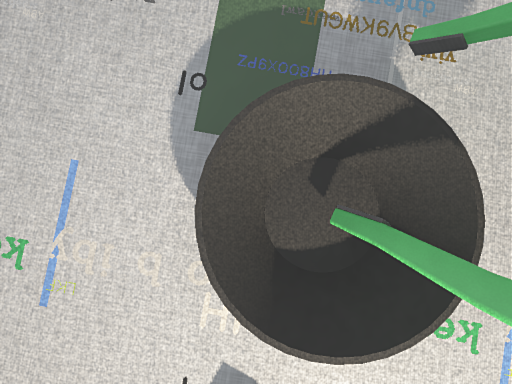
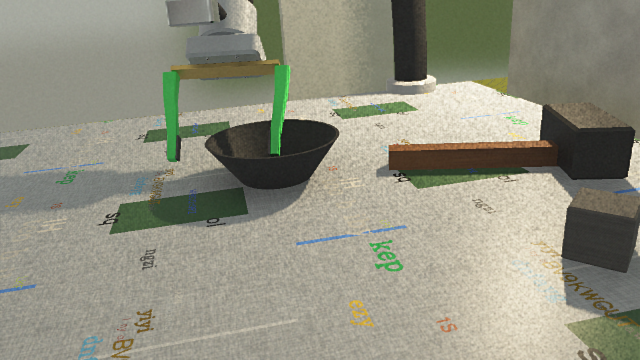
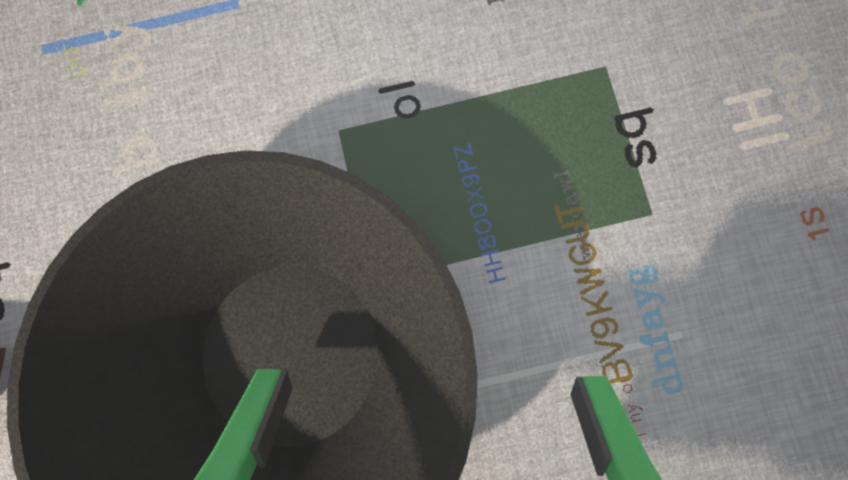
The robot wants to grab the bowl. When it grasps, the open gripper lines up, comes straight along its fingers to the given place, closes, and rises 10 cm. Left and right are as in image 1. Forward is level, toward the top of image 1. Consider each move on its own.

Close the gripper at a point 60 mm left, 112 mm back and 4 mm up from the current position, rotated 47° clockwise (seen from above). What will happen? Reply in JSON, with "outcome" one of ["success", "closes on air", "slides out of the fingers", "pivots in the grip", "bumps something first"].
{"outcome": "bumps something first"}

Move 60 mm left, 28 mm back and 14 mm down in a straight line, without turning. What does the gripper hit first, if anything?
The bowl

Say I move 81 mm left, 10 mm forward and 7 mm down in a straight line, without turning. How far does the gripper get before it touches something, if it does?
About 49 mm

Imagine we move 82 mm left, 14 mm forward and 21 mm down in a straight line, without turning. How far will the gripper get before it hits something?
About 46 mm
